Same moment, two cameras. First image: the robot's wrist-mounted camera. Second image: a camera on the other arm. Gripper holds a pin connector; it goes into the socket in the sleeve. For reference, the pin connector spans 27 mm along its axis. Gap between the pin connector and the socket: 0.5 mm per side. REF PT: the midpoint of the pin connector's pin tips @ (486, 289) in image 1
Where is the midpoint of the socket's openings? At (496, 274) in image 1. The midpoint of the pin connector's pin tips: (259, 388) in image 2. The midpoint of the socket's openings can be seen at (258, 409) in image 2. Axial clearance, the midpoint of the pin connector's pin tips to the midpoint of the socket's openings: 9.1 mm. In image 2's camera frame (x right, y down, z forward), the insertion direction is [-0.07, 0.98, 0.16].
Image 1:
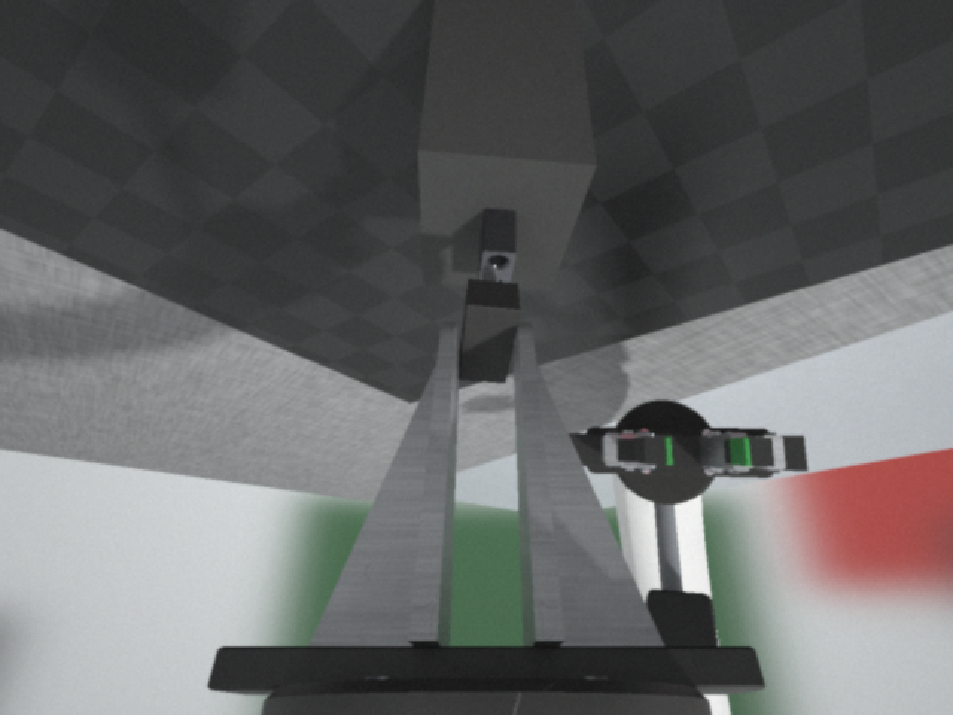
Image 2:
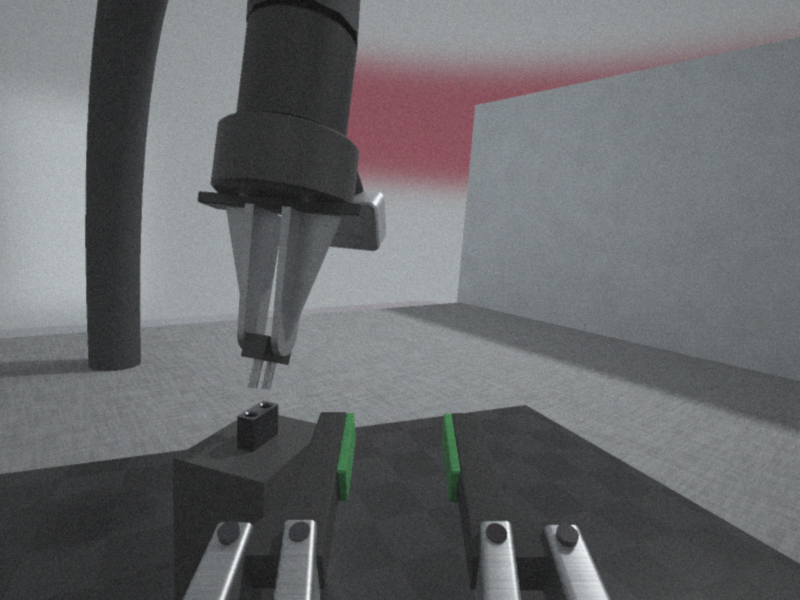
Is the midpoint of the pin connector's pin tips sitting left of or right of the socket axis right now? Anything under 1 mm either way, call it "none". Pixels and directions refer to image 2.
none

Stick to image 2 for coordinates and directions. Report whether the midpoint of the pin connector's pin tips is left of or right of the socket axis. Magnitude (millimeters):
0.0 mm

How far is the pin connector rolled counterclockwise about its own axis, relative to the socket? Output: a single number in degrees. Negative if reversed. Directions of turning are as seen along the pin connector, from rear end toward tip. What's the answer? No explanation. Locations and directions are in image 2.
-2

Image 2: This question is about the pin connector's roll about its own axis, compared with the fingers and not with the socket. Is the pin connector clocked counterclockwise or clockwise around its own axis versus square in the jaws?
Clockwise

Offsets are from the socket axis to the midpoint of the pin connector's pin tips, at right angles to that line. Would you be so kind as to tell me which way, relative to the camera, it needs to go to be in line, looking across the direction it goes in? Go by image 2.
Toward the camera

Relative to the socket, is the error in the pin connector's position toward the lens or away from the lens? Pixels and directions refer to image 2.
Away from the lens

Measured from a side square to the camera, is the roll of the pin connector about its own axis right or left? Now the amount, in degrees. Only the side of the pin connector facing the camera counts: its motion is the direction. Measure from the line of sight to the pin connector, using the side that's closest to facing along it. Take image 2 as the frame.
Left, 34 degrees

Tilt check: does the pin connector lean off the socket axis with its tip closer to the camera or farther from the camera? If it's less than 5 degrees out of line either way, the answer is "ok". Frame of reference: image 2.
Closer

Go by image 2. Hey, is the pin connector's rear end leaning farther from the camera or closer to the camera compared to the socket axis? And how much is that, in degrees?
Farther, 19 degrees

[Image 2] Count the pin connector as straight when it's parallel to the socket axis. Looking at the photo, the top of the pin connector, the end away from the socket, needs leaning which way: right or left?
left
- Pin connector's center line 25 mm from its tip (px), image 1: (487, 343)
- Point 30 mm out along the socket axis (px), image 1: (495, 360)
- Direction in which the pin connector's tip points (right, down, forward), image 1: [-0.01, -0.65, 0.76]
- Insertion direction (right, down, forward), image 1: [0.02, -0.89, 0.46]
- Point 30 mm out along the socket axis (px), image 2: (259, 352)
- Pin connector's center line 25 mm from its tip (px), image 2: (270, 341)
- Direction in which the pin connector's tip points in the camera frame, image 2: [-0.17, 0.96, -0.21]
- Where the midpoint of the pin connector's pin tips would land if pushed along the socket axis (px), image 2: (258, 405)
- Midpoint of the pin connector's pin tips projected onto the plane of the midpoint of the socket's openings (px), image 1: (487, 264)

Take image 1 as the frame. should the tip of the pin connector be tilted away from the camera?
no

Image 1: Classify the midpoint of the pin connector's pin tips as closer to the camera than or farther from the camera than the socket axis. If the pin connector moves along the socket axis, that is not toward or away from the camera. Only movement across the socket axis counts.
Closer

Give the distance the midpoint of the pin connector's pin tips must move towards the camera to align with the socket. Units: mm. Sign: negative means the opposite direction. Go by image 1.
-5.0
